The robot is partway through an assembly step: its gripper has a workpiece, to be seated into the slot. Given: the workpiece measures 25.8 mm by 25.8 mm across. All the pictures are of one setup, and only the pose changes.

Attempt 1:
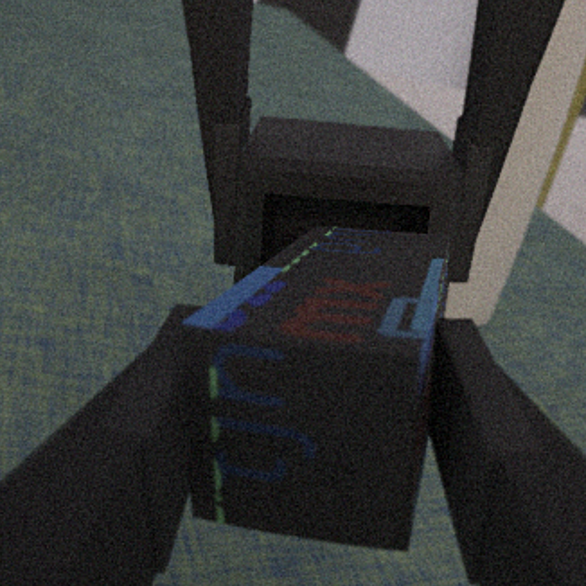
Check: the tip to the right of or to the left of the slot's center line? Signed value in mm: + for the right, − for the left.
7.5
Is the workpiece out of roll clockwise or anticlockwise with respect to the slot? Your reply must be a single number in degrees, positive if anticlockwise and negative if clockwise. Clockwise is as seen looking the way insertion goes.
4
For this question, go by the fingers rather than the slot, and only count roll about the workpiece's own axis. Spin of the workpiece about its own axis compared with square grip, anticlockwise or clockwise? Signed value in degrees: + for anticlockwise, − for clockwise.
1
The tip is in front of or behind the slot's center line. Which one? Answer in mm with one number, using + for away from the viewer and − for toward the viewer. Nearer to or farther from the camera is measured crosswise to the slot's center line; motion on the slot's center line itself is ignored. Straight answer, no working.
0.0

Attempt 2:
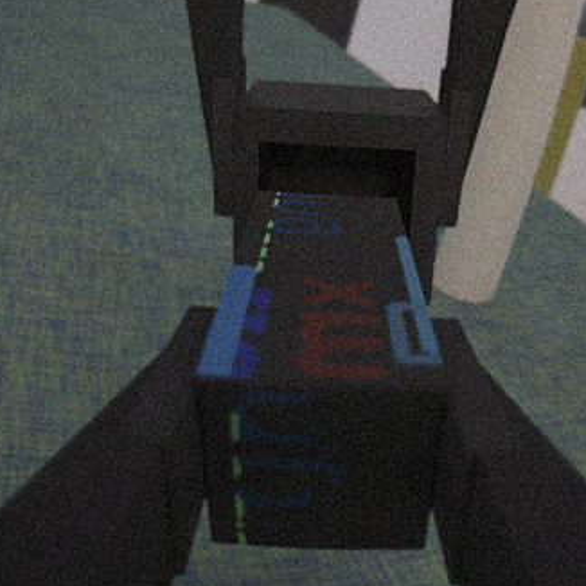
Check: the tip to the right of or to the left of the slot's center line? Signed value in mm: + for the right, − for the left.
-1.7
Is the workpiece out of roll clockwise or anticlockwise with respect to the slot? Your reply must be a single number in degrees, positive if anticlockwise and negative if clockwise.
0
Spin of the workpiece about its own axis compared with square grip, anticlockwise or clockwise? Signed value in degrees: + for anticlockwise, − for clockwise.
0
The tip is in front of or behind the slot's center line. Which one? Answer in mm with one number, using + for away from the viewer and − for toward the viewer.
0.7

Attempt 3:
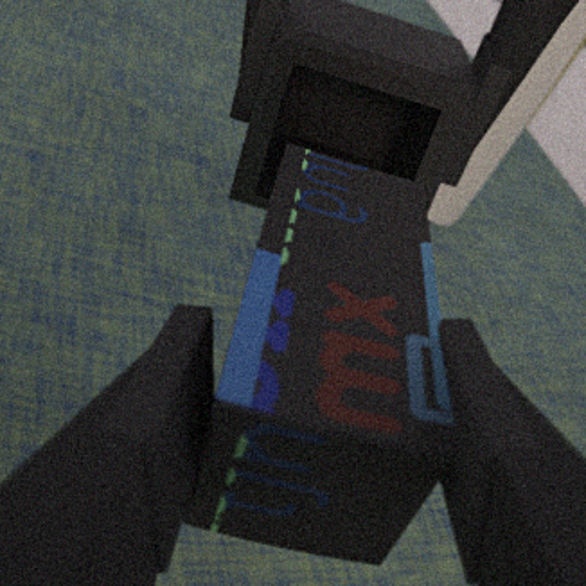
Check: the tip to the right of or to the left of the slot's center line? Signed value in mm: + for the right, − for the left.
-0.2
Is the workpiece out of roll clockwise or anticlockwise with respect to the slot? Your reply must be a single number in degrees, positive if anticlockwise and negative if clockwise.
0
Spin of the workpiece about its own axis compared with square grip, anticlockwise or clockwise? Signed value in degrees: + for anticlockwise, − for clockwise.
-14
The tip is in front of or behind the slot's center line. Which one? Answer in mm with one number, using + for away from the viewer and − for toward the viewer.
1.4

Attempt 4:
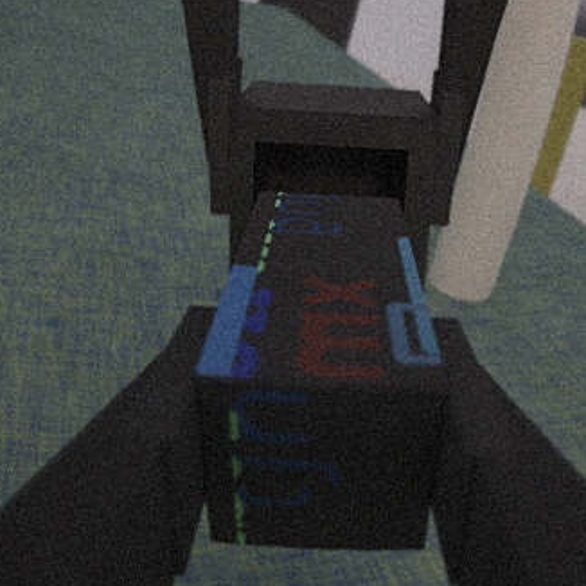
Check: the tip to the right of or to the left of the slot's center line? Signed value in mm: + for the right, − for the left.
0.0
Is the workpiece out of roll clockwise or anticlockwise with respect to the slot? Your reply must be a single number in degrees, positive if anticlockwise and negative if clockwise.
0
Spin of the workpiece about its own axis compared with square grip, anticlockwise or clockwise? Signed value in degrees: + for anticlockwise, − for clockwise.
0
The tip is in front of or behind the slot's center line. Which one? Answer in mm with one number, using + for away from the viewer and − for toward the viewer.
0.0

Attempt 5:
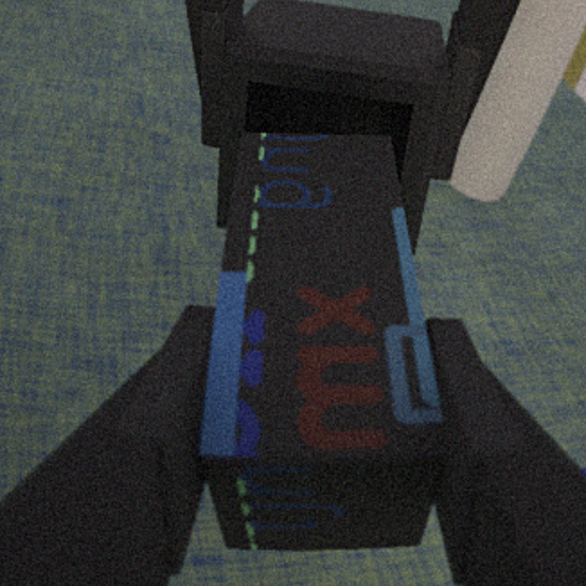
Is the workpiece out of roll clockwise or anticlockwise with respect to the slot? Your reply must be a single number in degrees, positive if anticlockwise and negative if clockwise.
4
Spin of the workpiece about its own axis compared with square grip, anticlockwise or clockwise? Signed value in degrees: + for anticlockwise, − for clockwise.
0
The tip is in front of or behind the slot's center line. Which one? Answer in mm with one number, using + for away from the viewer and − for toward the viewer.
-4.4

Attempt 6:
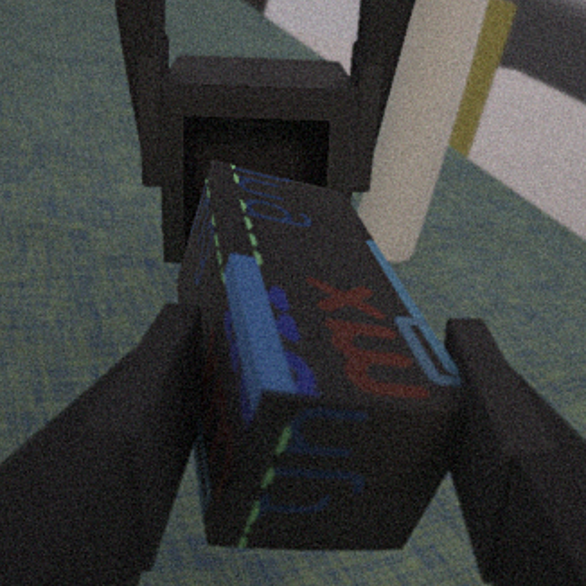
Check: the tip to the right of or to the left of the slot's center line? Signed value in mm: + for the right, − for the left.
0.6
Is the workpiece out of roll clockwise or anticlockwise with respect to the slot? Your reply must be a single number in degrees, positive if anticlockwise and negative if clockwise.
-16
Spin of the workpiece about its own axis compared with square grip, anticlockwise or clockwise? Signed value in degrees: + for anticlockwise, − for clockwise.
-17
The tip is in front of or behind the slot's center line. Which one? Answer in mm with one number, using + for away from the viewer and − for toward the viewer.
-2.0

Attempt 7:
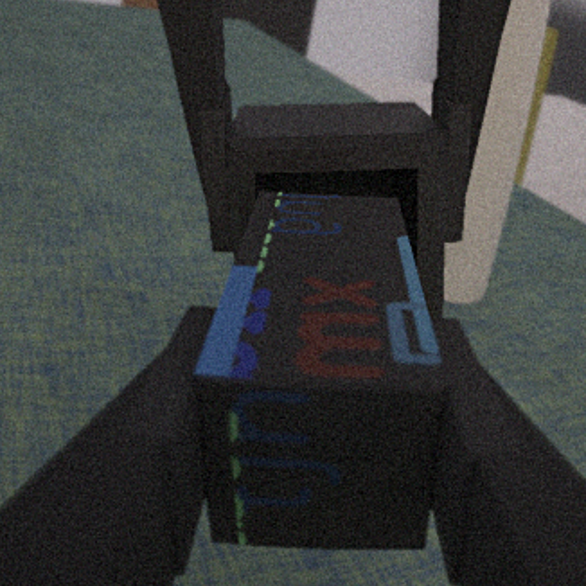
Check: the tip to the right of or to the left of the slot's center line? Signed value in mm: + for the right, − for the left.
-2.8
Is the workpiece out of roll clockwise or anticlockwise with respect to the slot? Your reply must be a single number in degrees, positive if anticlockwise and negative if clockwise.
-4
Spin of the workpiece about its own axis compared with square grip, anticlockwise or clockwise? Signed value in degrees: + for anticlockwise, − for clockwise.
0
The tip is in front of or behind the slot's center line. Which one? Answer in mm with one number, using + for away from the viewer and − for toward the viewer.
-3.3

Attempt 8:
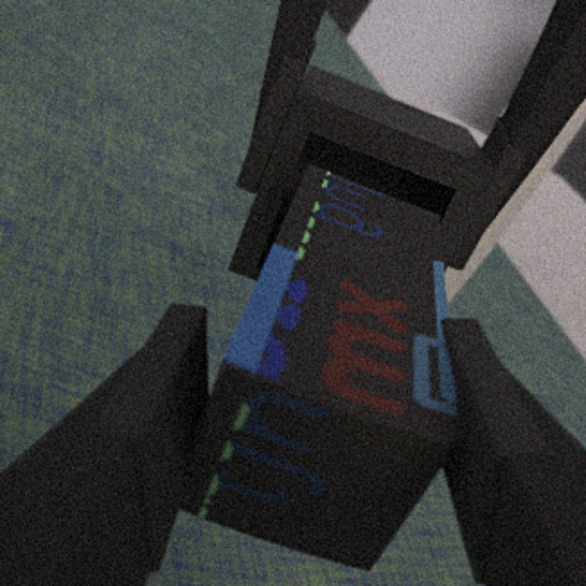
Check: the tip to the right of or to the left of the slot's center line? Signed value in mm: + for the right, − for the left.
-0.9
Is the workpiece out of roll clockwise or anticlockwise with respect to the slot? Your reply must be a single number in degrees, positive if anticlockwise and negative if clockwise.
1
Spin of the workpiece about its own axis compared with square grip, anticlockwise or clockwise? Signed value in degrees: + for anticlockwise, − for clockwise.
-18
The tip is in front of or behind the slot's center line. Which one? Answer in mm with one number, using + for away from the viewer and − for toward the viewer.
-3.5
